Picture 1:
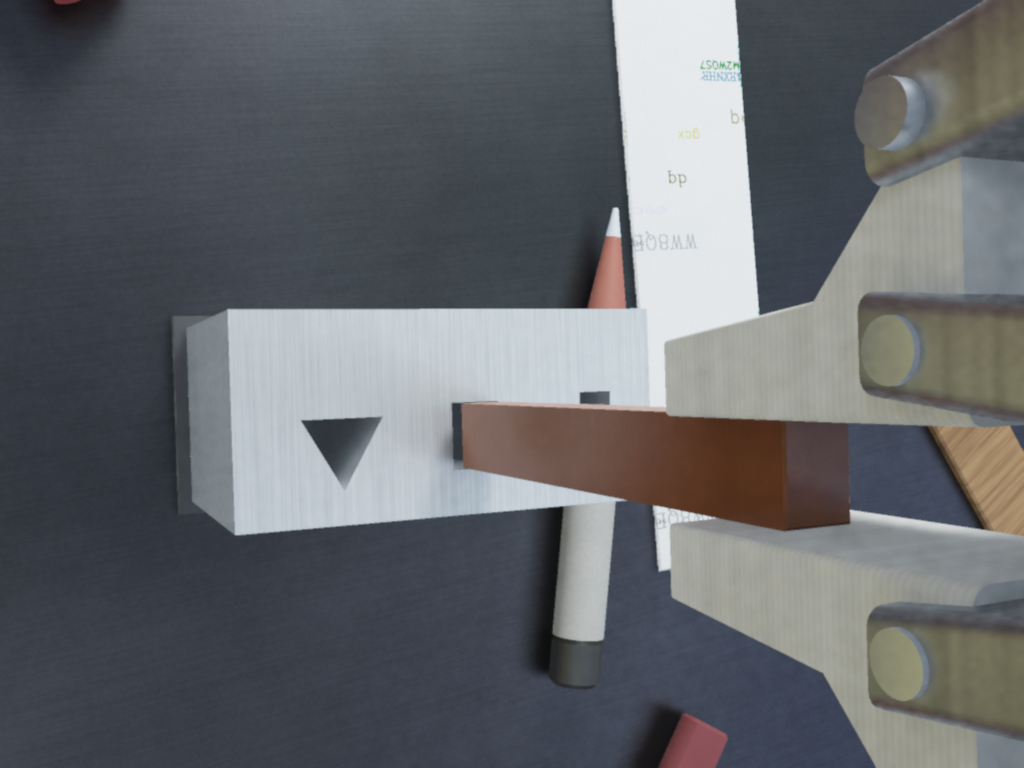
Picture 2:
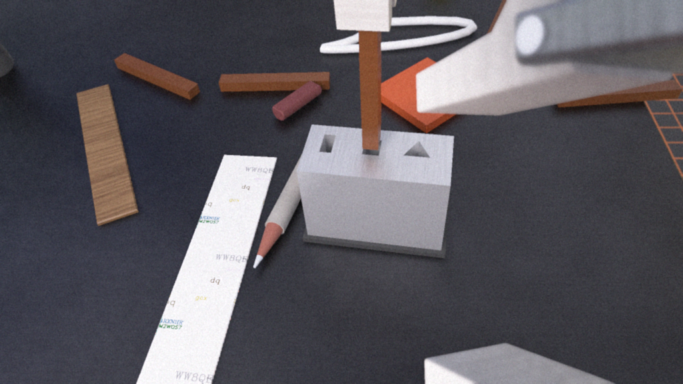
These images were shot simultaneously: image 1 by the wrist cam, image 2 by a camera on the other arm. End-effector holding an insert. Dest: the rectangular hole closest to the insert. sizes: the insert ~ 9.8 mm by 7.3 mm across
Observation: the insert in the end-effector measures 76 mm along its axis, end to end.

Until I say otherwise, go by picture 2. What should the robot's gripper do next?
It's lined up and straight, so push it straight in.
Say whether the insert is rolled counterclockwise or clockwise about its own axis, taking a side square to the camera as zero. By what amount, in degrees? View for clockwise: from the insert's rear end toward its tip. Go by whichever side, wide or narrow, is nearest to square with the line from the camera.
9.1 deg clockwise
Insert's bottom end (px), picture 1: (483, 434)
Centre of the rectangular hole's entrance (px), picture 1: (476, 435)
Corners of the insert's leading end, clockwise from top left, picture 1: (460, 403), (504, 401), (506, 464), (462, 467)
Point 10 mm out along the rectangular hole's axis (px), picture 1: (501, 437)
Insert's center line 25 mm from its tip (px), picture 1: (556, 442)
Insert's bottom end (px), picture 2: (371, 142)
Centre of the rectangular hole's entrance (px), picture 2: (371, 147)
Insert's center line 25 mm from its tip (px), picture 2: (371, 99)
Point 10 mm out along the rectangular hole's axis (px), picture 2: (371, 131)
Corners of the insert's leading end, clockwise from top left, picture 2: (365, 134), (381, 136), (378, 150), (362, 149)
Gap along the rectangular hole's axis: 3 mm
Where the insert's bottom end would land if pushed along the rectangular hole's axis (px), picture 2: (371, 147)
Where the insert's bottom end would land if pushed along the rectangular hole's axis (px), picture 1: (476, 433)
